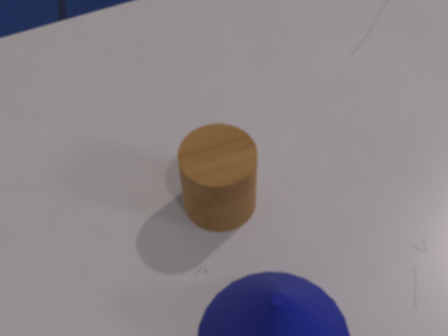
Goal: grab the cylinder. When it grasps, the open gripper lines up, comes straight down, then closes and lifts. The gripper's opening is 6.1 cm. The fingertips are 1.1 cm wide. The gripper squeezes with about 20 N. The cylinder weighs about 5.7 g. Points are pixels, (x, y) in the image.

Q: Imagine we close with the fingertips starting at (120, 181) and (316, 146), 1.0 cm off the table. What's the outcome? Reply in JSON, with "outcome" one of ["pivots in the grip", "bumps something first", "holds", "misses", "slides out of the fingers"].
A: {"outcome": "holds"}
